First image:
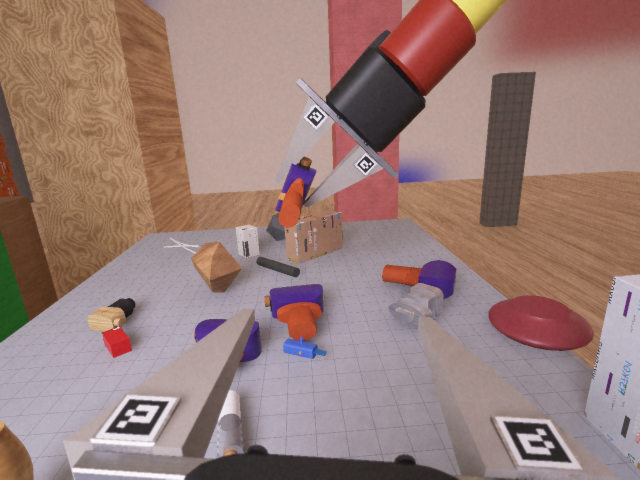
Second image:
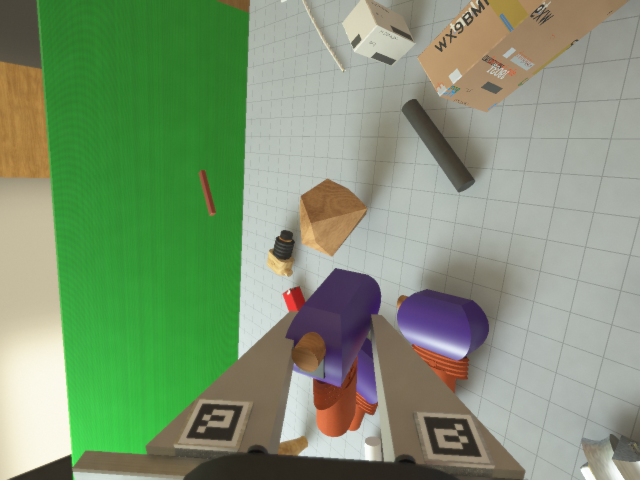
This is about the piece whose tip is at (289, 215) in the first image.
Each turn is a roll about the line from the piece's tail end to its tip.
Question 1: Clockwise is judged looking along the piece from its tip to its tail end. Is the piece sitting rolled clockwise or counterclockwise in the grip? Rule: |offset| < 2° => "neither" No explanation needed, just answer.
Counterclockwise

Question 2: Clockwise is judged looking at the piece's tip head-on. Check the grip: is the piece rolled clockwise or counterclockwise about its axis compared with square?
Counterclockwise

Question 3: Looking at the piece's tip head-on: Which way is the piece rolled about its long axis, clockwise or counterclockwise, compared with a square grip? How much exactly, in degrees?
21° counterclockwise
